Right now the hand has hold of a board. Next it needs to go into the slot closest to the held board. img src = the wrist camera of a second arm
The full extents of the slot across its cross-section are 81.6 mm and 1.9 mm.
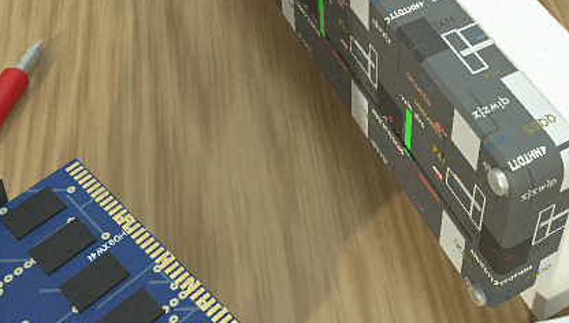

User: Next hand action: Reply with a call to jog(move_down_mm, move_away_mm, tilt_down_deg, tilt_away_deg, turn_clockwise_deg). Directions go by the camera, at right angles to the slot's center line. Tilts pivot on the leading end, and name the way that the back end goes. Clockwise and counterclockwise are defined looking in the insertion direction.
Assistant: jog(-4.9, 1.8, -14, 10, 3)
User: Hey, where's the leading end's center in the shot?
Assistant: (166, 250)
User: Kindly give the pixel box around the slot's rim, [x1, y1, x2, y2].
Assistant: [327, 35, 469, 238]
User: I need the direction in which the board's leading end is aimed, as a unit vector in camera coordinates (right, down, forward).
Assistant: [0.67, -0.47, 0.57]
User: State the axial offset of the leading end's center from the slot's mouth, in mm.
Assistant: 66.3 mm
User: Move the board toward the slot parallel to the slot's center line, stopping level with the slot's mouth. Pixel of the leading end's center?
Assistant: (400, 142)
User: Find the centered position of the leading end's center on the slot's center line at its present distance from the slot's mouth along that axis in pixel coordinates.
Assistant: (159, 231)
